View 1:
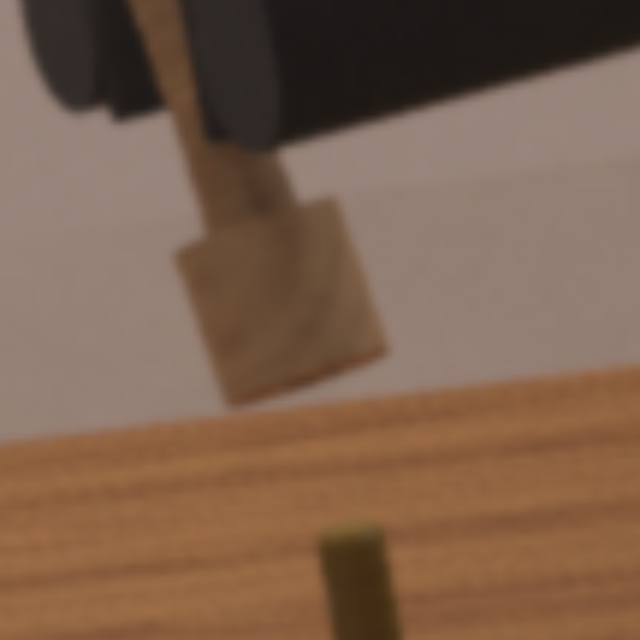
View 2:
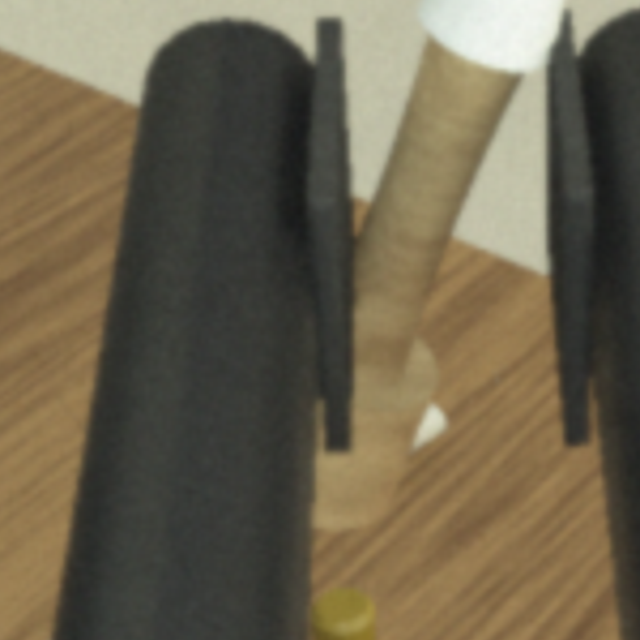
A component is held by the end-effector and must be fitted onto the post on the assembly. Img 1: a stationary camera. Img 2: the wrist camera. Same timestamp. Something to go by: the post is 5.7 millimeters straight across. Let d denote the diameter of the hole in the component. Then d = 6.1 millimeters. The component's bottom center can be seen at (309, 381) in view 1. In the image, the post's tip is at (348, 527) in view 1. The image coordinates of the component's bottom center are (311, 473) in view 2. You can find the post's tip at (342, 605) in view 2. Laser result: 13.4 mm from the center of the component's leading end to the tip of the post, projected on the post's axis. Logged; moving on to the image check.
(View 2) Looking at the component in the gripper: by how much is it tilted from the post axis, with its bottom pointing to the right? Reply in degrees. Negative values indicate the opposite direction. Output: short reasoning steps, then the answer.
Bottom at (311, 473)
30 mm back along its center line: (420, 195)
If it were straight, that would be at (288, 182)
The difference has a component of 130.9 px to the right
At about 12.67 px/mm, that's 130.9 / 12.67 = 10.3 mm
Its rear end leans asin(10.3 / 30) = 20° that way, so its bottom points to the left
=> -20

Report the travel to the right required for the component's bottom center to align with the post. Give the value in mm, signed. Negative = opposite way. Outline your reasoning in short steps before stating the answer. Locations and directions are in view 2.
Bottom at (311, 473), post at (342, 605)
Gap along the axis ≈ 13.4 mm
Pushed straight on, it lands at (320, 589)
Its miss has a component of 20.7 px to the left
Scale that way ≈ 11.31 px/mm
Offset = 20.7 / 11.31 = 1.8 mm
=> 1.8

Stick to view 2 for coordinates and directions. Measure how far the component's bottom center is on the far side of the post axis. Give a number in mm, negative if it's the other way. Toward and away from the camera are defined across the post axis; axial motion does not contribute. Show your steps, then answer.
View 2: bottom at (311, 473), post at (342, 605)
View 1: bottom at (309, 381), post at (348, 527)
Let g be the gap along the axis, d the offset away from view 2's camera, and s the offset to the right in view 2
s ≈ -1.8 mm
In view 2 it looks 11.2 mm out along the axis: 0.72 g + 0.69 d = 11.2
In view 1 it looks 12.2 mm out along the axis: 0.96 g - 0.13 d + 0.23 s = 12.2
Solving: g = 13.4 mm, d = 2.2 mm
=> 2.2
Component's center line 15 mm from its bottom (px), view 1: (248, 207)
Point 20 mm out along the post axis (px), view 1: (306, 293)
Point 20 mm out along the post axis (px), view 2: (329, 429)
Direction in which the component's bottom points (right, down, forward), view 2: [-0.32, 0.79, 0.52]
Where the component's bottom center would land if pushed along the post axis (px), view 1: (337, 538)
